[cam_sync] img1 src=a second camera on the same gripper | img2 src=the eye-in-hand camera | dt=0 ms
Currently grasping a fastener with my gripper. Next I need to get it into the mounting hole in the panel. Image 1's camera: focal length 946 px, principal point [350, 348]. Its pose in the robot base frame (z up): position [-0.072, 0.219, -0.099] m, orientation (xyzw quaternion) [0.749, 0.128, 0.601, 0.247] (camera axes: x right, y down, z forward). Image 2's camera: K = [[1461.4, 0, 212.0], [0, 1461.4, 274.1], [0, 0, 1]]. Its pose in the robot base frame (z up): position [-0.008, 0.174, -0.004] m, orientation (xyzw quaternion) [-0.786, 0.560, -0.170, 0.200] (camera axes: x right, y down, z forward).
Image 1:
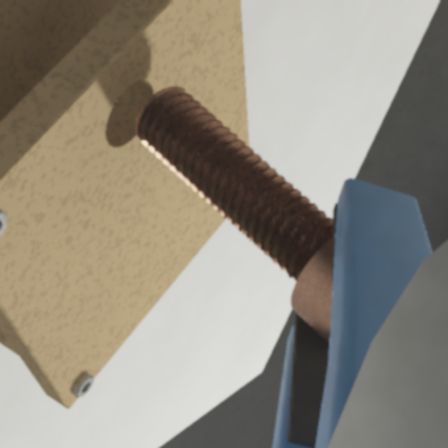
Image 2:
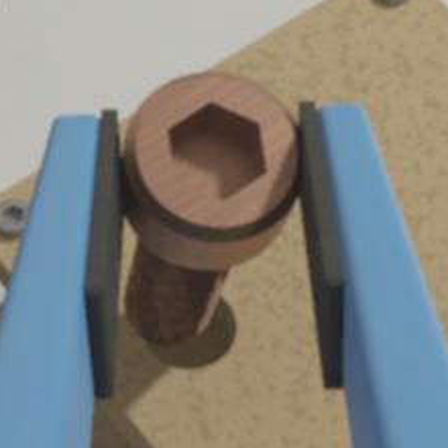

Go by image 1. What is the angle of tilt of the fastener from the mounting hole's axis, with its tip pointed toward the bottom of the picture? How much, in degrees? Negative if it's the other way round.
-9.4

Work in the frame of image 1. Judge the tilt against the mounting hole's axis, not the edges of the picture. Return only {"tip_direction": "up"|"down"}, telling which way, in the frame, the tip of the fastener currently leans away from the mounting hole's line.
{"tip_direction": "up"}

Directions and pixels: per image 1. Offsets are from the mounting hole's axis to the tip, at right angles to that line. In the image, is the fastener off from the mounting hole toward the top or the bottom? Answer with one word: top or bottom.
top

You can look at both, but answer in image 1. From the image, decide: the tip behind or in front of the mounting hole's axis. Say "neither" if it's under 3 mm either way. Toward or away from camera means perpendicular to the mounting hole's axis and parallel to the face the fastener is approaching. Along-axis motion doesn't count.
neither

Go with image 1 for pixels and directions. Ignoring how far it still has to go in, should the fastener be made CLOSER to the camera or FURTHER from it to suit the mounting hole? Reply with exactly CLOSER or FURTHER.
FURTHER

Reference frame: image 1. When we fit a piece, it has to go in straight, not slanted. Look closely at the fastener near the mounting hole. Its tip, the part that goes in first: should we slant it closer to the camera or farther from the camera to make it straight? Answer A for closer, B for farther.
A

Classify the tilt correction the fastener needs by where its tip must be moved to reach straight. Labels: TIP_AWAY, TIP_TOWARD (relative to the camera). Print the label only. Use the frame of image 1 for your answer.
TIP_TOWARD
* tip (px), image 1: [160, 113]
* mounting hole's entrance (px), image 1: [130, 114]
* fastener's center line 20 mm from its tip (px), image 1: [238, 182]
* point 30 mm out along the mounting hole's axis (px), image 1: [270, 199]
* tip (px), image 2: [166, 305]
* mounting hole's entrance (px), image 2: [189, 326]
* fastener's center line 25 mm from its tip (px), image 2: [187, 242]
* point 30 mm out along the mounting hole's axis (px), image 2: [196, 206]
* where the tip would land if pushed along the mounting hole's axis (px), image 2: [166, 325]
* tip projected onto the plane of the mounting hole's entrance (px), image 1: [135, 98]
